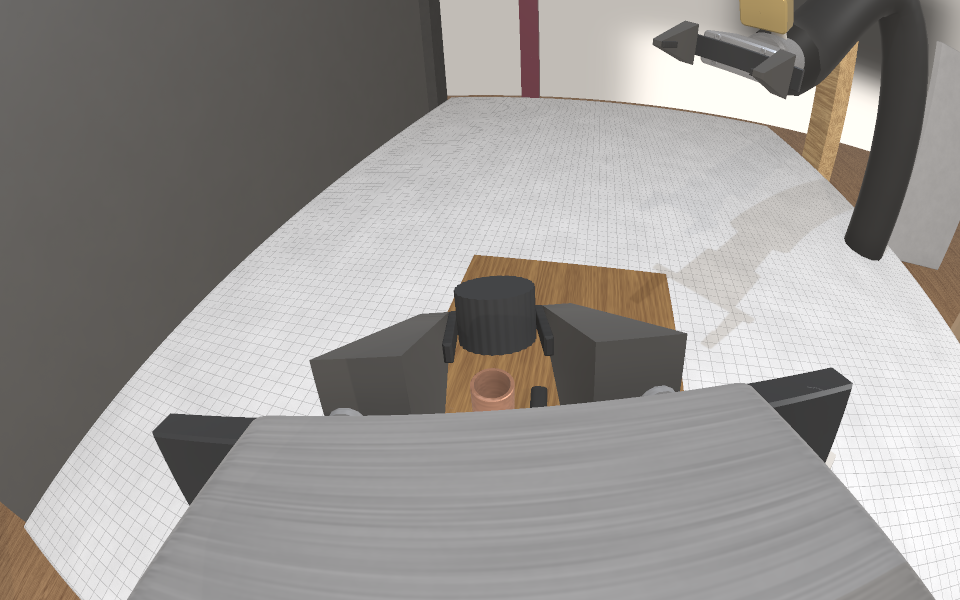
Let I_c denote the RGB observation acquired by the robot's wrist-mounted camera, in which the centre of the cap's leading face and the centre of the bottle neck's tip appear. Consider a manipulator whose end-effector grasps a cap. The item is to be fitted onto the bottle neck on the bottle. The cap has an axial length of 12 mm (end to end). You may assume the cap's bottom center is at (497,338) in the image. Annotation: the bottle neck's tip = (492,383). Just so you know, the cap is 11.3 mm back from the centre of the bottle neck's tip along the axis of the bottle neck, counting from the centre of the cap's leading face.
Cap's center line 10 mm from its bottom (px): (494,297)
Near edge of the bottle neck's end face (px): (492,401)
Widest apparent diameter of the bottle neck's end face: 45 px
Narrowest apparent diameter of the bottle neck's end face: 34 px
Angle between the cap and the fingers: 90.0°
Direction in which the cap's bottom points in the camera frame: [0.08, 0.94, 0.33]
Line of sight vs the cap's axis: 66.0°
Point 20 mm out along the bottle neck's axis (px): (488,321)
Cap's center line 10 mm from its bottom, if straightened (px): (496,304)
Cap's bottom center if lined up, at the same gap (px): (490,350)
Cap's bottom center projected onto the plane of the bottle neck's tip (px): (498,371)

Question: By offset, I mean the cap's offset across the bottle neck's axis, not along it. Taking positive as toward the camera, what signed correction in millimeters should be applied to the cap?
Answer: +4.0 mm

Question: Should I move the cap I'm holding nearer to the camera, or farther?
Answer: I should move it nearer.

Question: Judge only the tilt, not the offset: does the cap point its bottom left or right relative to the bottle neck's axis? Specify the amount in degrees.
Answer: Right, 1.5°

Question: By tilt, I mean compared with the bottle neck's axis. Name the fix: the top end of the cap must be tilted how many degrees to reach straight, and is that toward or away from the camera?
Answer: 19.4 degrees toward the camera

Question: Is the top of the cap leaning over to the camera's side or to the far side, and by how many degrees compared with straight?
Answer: To the far side, 19.4 degrees.

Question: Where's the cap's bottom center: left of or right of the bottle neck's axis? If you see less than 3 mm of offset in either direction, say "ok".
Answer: ok
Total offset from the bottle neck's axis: 4.3 mm
